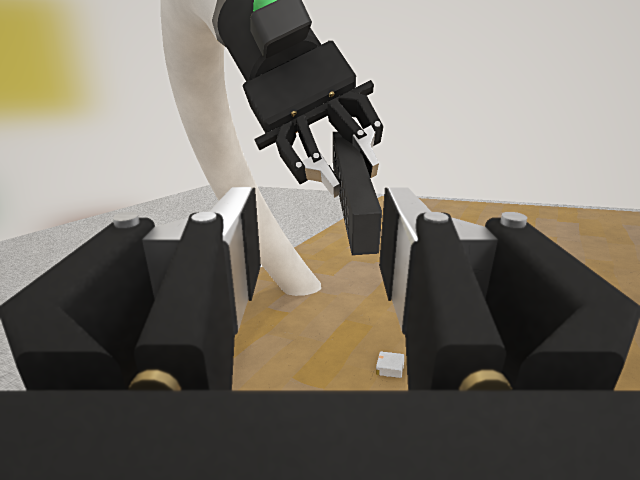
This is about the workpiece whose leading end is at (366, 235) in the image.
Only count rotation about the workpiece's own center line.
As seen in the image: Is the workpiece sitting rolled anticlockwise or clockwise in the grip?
clockwise
